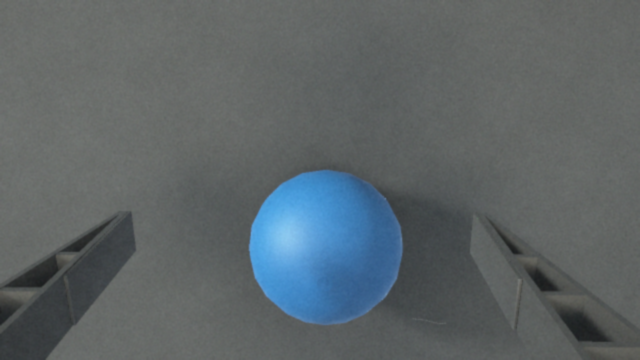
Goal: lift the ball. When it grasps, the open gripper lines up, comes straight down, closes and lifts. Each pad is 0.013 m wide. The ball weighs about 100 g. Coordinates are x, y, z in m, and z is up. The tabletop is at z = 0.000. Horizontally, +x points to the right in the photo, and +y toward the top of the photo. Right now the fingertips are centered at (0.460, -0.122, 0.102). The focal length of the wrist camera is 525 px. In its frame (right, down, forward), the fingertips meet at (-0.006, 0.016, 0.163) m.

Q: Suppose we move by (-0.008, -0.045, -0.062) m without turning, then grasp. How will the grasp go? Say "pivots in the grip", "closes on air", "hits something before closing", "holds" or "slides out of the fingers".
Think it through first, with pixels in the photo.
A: Open fingertips: (176, 266) and (409, 267)
Their height above the table: 0.041 m
Way in: clear.
The fingers overlap it by 0.028 m from their tips.
Width at the pads: 0.066 m
Once gripped, the pads press on it about 15° from head-on.
Weight: about 100 g
Center of mass: (326, 245), 0.007 m horizontally from the middle of where it's gripped
The pads can hold that.
Answer: holds

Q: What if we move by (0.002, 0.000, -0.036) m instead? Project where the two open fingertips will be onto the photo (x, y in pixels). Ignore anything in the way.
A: (173, 192) and (452, 192)

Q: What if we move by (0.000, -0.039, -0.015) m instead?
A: (160, 312) and (451, 315)

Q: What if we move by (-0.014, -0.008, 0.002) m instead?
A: (91, 257) and (426, 259)
